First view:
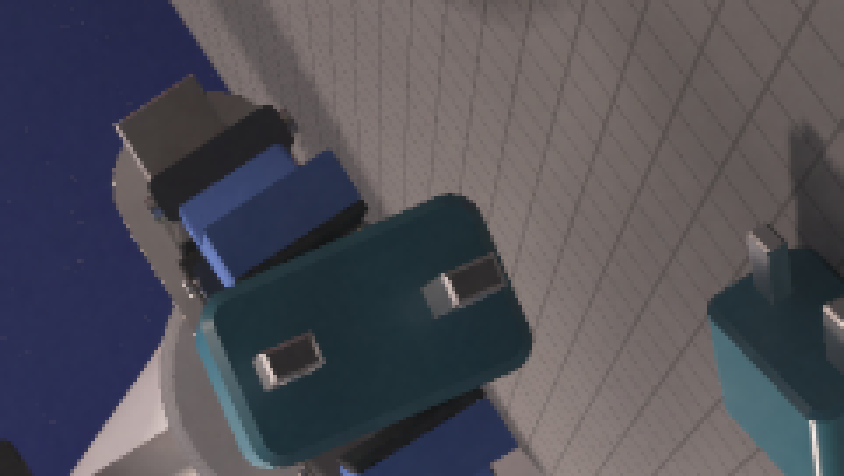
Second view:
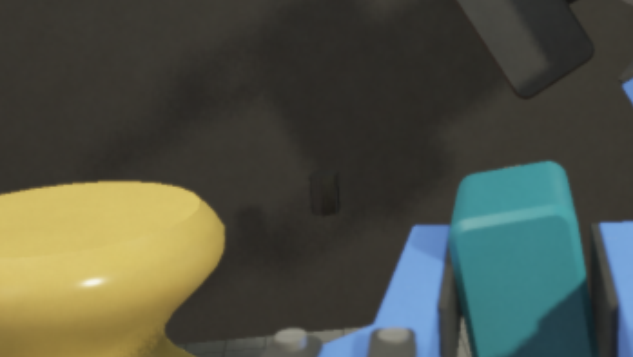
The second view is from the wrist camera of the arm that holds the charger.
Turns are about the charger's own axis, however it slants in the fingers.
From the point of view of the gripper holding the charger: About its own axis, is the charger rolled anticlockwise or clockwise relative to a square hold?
Anticlockwise
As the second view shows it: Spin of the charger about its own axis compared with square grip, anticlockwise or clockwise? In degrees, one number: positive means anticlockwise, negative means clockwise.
9
